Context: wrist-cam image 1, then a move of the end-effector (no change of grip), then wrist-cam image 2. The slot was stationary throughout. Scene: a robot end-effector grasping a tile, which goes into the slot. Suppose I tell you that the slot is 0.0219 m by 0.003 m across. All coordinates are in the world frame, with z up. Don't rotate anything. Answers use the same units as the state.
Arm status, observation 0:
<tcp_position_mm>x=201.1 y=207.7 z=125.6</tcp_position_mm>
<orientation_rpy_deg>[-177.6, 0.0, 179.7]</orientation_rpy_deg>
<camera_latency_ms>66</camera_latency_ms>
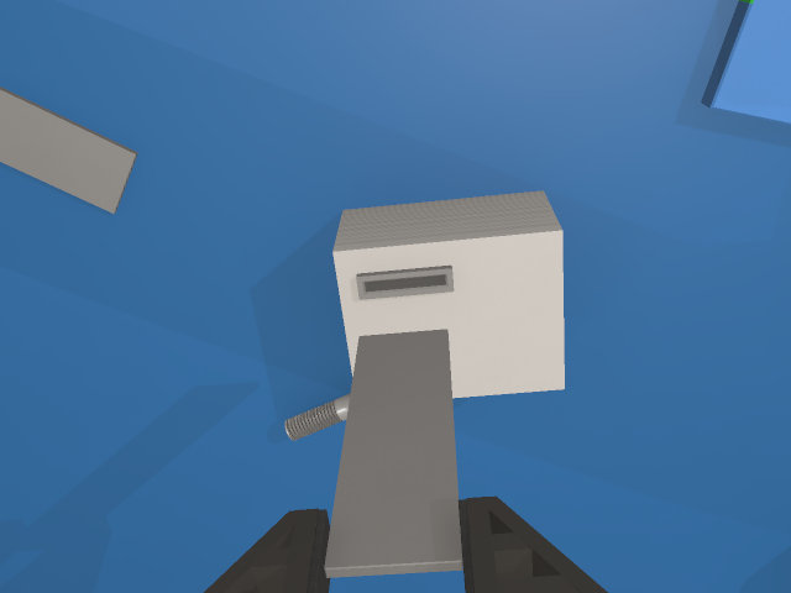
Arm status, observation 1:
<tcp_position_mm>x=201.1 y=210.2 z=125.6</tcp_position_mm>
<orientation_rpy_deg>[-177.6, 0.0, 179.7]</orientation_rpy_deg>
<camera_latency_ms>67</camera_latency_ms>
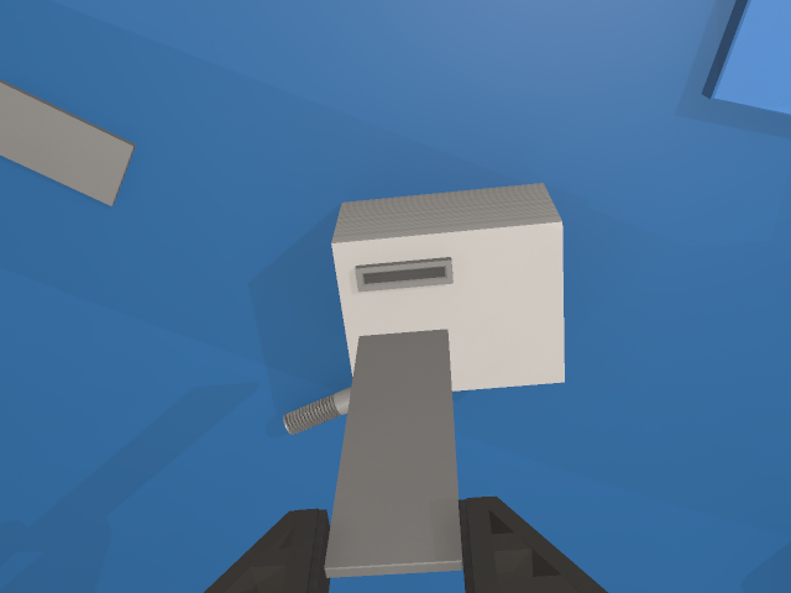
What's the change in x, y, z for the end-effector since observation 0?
x=0.0 y=2.5 z=0.0

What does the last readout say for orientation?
[-177.6, 0.0, 179.7]
